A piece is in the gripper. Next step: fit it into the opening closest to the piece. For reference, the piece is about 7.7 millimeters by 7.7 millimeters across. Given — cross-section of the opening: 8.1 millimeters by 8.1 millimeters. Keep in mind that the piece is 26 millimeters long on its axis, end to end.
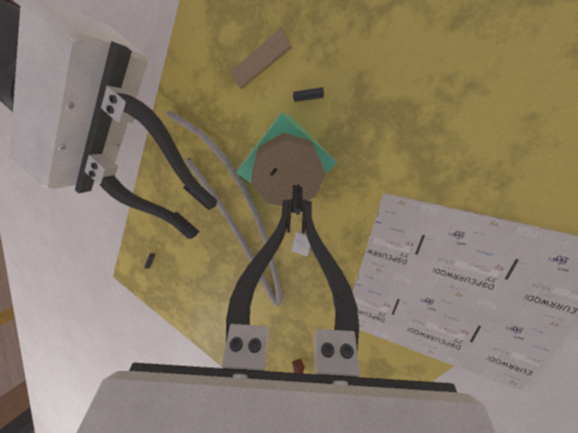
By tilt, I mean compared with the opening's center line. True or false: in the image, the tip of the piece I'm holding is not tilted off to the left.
True
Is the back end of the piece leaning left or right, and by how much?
Left, 9°
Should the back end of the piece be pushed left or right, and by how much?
Right, 9°
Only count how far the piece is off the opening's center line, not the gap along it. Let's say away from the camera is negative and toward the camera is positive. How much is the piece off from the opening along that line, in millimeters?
+6.5 mm
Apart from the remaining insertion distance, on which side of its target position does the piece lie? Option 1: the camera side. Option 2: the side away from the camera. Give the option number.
1
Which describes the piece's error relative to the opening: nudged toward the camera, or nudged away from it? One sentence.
It's nudged toward the camera.
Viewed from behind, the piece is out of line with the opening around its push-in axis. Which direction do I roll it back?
Counterclockwise
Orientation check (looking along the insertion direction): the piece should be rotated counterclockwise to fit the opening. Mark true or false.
True
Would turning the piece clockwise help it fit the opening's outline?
No.
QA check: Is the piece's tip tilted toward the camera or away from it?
The tip is tilted 8° toward the camera.
